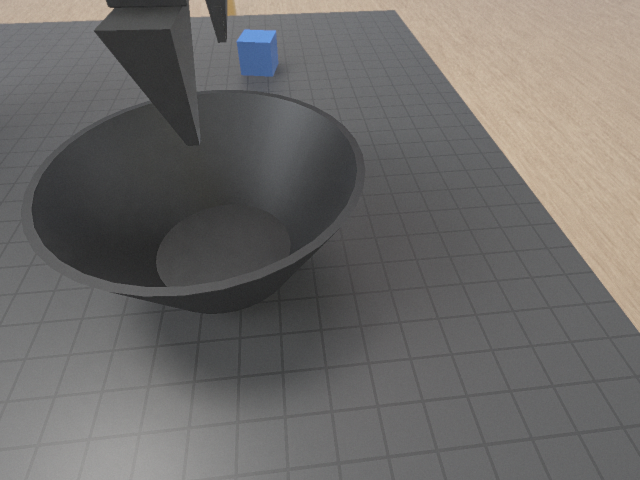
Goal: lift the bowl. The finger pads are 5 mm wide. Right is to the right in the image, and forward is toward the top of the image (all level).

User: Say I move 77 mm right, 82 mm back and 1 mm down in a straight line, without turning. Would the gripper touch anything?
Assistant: No
